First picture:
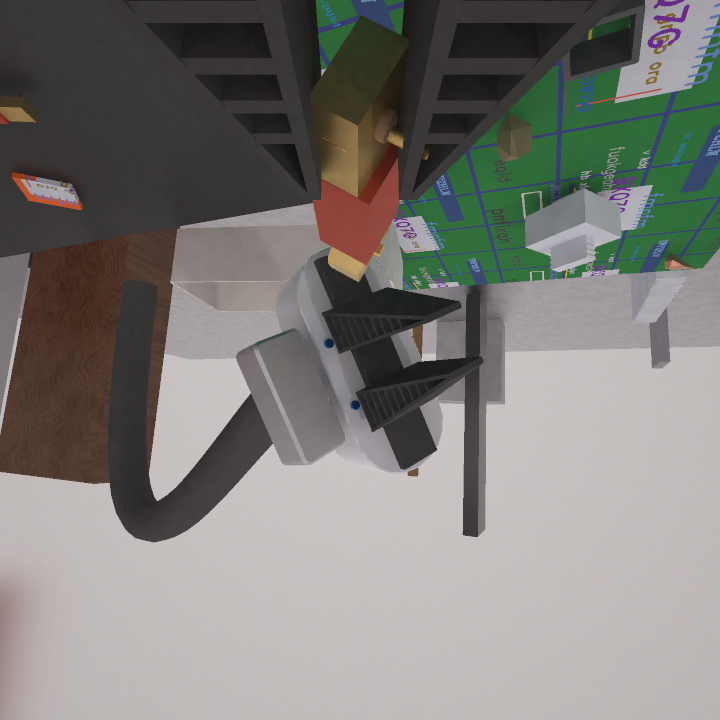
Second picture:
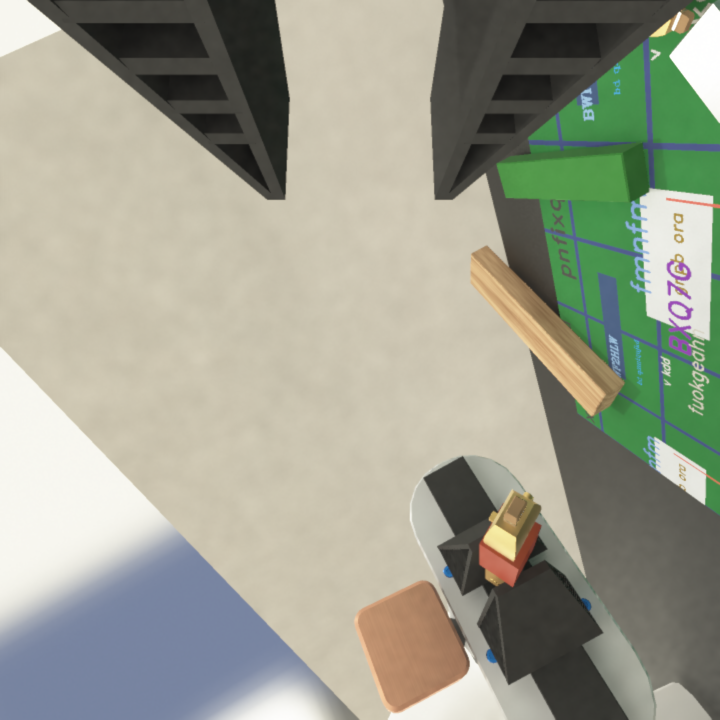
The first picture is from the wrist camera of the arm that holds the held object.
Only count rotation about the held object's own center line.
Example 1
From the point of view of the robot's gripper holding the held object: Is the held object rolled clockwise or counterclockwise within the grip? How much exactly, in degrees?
clockwise, 29°
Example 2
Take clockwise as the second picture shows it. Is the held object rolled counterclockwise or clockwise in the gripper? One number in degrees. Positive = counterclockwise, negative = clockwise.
29
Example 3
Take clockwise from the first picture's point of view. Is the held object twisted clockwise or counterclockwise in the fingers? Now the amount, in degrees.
clockwise, 29°
